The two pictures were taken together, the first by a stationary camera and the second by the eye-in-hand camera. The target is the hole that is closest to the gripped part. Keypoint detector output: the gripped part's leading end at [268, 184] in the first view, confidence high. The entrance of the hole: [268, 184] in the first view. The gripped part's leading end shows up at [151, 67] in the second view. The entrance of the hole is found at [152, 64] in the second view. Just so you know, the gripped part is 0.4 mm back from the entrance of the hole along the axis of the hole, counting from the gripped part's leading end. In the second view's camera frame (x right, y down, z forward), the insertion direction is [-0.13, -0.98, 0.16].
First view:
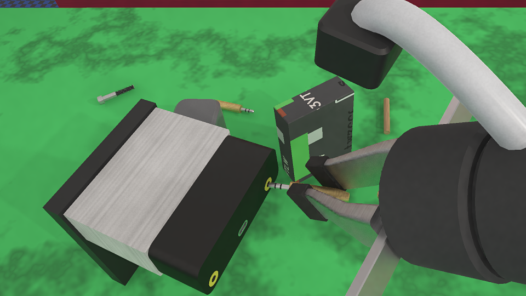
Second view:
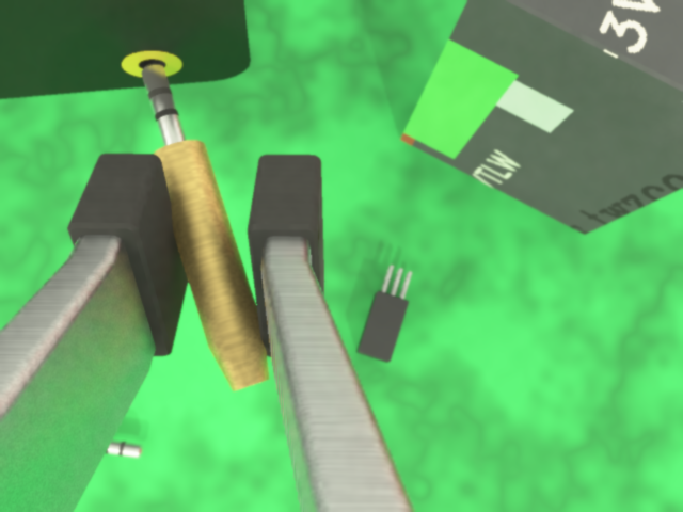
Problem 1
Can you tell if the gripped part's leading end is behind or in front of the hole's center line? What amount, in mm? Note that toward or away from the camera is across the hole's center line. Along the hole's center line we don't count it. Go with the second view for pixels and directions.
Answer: behind, 0.2 mm
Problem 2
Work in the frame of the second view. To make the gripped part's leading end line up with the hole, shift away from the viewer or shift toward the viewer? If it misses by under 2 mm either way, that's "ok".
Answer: ok
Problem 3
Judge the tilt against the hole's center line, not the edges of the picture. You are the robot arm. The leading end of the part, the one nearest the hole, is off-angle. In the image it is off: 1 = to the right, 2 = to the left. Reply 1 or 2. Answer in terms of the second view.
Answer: 2
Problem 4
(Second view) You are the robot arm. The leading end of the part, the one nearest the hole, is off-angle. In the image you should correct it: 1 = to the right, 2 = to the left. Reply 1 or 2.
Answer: 1
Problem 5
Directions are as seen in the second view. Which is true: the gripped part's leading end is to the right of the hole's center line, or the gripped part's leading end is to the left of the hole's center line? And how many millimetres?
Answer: left, 0.1 mm
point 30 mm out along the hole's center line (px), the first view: [312, 199]
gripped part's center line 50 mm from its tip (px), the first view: [348, 197]
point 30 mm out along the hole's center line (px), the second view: [169, 258]
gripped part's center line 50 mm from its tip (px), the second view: [251, 384]
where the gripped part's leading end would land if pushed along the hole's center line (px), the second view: [151, 65]
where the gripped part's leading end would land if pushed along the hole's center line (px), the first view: [268, 184]
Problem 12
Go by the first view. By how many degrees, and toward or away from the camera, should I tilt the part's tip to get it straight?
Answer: 6 degrees, away from the camera.
